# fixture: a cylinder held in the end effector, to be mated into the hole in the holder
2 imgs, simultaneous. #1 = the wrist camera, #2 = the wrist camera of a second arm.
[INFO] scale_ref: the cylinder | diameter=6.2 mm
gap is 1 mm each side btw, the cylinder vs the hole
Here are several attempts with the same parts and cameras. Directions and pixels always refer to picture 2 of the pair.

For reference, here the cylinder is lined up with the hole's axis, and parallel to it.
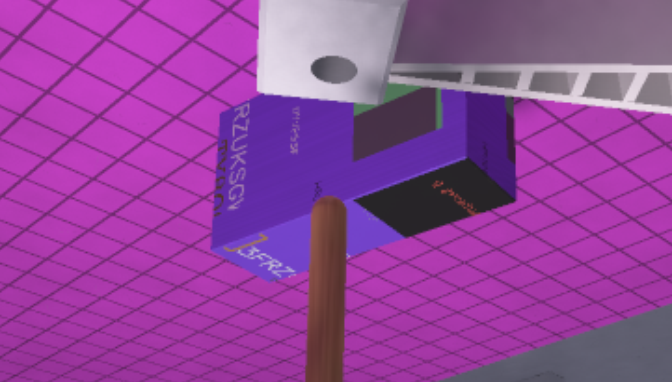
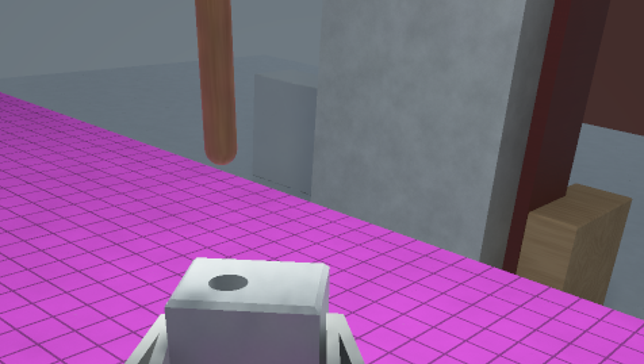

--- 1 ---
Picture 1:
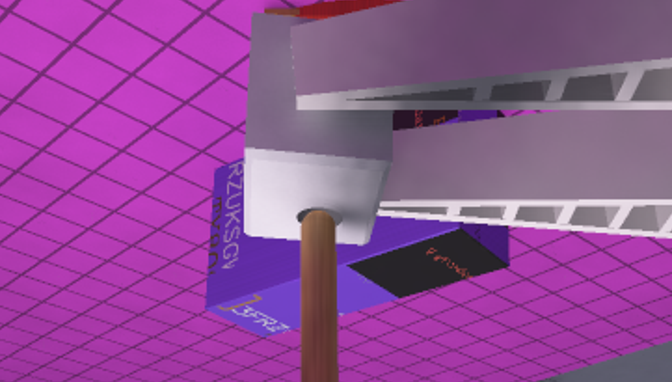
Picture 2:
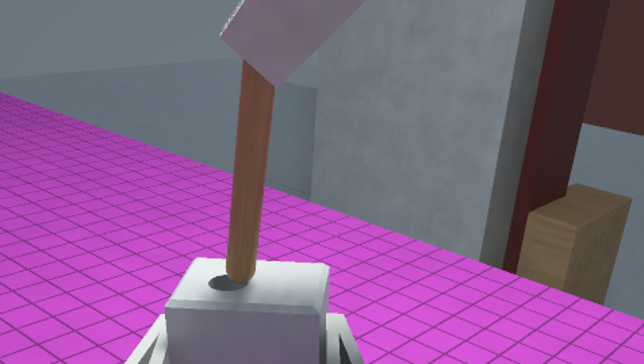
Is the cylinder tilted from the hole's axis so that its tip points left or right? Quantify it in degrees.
7° left

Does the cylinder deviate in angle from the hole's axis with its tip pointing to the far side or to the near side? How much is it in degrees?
3° to the far side

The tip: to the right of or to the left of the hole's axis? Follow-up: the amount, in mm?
2.3 mm right
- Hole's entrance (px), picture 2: (228, 282)
